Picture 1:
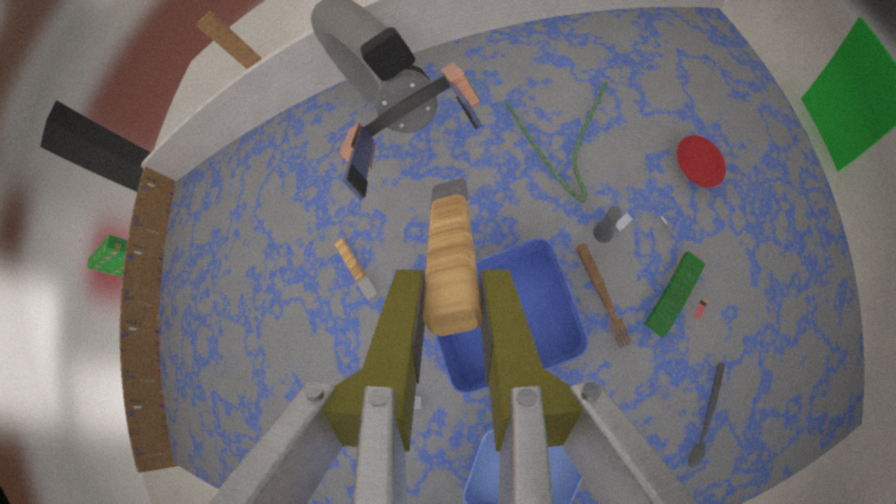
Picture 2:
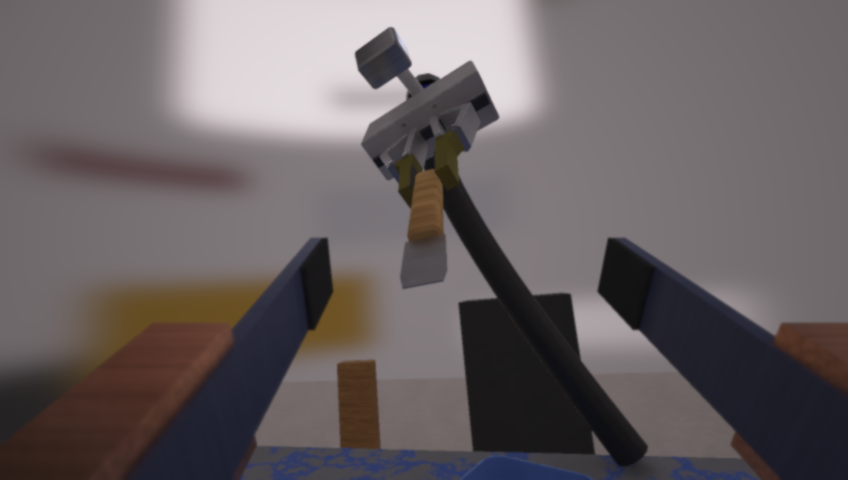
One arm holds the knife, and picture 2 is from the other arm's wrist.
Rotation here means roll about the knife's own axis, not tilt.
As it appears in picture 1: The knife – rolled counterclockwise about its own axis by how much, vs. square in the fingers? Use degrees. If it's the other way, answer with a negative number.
+15.6

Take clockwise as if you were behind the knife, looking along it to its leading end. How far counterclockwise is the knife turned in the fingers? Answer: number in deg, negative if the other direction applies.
+15.6

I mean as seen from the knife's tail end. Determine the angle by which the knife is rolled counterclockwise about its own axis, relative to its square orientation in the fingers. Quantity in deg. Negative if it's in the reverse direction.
+15.6

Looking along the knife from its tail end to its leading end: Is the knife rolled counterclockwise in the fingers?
yes
